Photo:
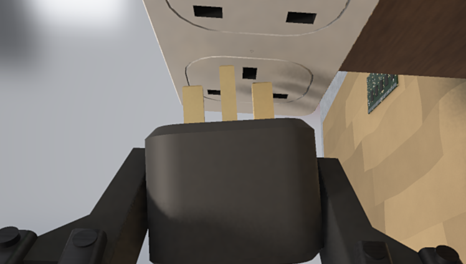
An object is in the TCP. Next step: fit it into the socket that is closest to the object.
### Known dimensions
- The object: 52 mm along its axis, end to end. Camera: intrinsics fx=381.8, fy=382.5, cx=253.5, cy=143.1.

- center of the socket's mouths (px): (248, 83)
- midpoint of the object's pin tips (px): (226, 76)
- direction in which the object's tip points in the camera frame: [-0.07, -0.99, 0.10]
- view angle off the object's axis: 74°
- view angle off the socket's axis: 66°
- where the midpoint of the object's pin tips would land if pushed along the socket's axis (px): (227, 62)
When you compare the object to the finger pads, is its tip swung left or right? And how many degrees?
7° left
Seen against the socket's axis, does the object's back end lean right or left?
right
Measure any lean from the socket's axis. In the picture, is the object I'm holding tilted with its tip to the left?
Yes
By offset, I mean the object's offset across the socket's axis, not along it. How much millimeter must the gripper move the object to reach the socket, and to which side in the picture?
7 mm to the right
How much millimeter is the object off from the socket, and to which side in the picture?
7 mm to the left
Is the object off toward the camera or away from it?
toward
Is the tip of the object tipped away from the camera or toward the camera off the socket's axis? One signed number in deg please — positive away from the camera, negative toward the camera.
-9
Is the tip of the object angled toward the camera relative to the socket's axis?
yes
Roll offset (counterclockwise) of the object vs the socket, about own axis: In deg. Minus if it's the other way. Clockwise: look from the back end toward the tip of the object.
0
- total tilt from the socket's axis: 11°
